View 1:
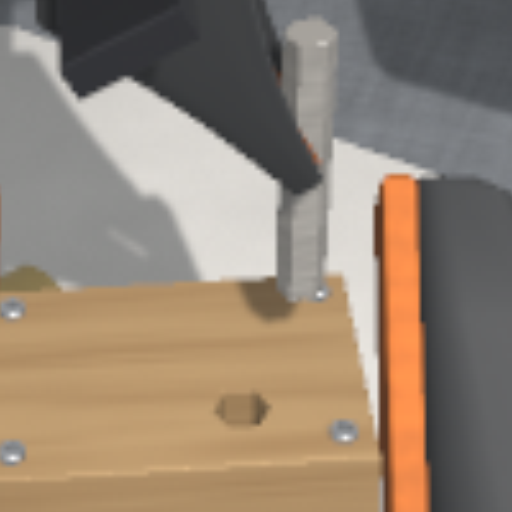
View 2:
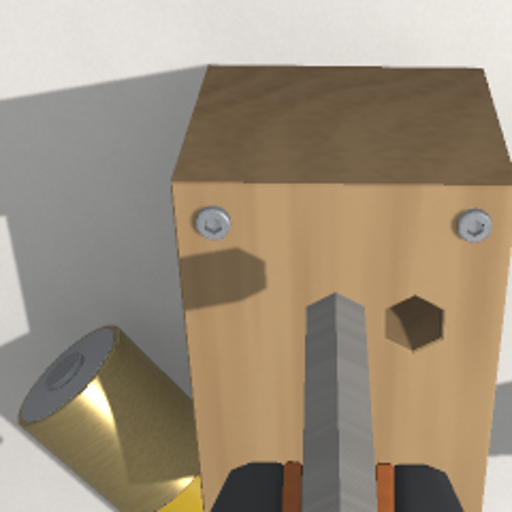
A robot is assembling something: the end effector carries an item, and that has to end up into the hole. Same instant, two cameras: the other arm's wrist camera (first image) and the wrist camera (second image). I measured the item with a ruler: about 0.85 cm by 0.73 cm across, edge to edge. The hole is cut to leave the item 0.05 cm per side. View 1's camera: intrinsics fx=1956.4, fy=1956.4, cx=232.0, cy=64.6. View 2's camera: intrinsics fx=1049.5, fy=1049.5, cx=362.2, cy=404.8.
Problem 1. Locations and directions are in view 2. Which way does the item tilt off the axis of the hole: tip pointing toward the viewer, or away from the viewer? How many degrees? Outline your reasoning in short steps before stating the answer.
Tip at (335, 320)
30 mm back along its center line: (338, 472)
If it were straight, that would be at (331, 473)
The difference has a component of 1.4 px toward the viewer
At about 7.37 px/mm, that's 1.4 / 7.37 = 0.2 mm
Its back end leans asin(0.2 / 30) = 0° that way
=> 0 degrees
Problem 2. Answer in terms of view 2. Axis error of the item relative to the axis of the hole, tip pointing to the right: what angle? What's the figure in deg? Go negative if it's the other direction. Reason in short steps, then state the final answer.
Tip at (335, 320)
30 mm back along its center line: (338, 472)
If it were straight, that would be at (331, 473)
The difference has a component of 6.7 px to the right
At about 9.63 px/mm, that's 6.7 / 9.63 = 0.7 mm
Its back end leans asin(0.7 / 30) = 1° that way, so its tip points to the left
=> -1
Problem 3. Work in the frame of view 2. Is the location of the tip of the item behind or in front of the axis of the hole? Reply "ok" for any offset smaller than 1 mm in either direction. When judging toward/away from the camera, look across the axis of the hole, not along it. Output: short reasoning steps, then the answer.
View 2: tip at (335, 320), hole at (413, 324)
View 1: tip at (300, 286), hole at (241, 407)
Let g be the gap along the axis, d the offset away from view 2's camera, and s the offset to the right in view 2
s ≈ -10.6 mm
In view 2 it looks -1.5 mm out along the axis: 0.54 g + 0.84 d + 0.05 s = -1.5
In view 1 it looks 20.3 mm out along the axis: 0.72 g - 0.11 d - 0.69 s = 20.3
Solving: g = 16.3 mm, d = -11.6 mm
=> in front
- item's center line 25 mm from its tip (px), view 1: (305, 171)
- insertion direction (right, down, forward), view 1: [0.00, 0.83, 0.56]
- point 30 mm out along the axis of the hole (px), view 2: (425, 455)
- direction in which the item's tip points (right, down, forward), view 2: [-0.03, -0.59, 0.81]
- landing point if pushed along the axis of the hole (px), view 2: (336, 257)
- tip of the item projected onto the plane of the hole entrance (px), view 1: (298, 358)
